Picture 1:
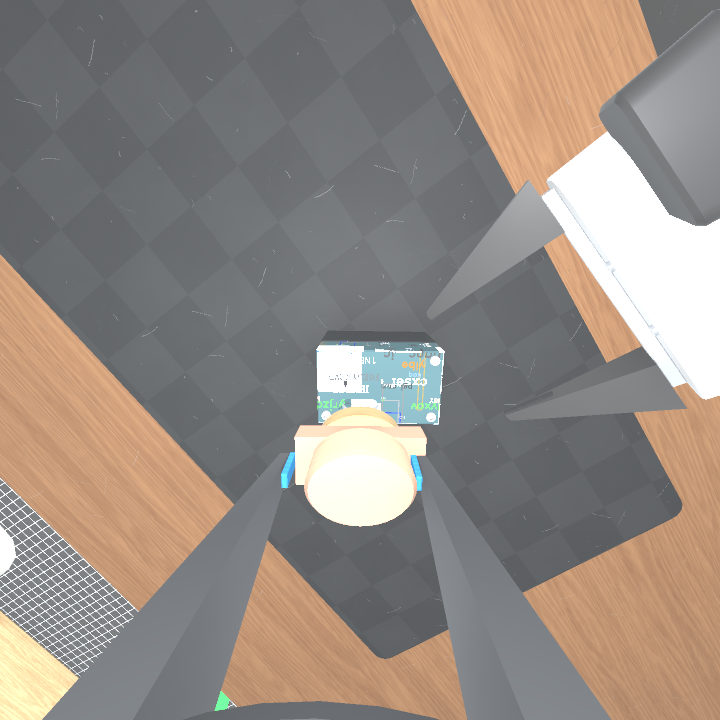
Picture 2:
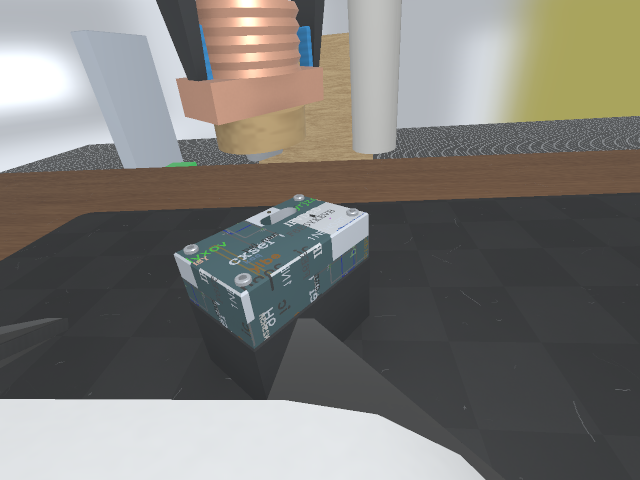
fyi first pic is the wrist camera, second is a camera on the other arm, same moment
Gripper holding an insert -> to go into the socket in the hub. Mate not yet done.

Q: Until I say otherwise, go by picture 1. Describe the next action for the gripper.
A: Swing the insert's back end 5.1 degrees away from the camera, pivoting on its leading end. Shift the insert 2 mm towards the camera. Then slide it straight in.
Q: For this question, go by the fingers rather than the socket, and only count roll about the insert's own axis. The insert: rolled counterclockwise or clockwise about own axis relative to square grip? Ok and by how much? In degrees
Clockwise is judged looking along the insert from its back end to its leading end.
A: 0.0 degrees
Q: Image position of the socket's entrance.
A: [360, 405]
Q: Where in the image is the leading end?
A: [359, 431]
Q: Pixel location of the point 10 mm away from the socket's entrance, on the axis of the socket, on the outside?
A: [360, 412]
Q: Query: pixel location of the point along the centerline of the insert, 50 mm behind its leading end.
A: [360, 483]
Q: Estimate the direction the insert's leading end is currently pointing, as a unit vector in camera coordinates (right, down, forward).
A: [-0.01, -0.16, 0.99]
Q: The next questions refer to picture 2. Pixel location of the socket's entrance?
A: [278, 215]
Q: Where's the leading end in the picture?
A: [265, 155]
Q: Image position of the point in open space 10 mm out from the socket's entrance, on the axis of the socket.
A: [275, 197]
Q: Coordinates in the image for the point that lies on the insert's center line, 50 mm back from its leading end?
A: [249, 20]
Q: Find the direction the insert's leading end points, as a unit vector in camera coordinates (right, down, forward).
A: [0.02, 0.83, 0.56]
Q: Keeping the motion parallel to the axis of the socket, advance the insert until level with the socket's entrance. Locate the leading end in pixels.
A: [275, 215]
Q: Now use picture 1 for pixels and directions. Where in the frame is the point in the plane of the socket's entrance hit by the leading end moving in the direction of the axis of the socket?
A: [360, 409]
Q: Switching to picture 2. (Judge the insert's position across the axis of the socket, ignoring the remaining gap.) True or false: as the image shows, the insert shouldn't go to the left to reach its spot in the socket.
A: True
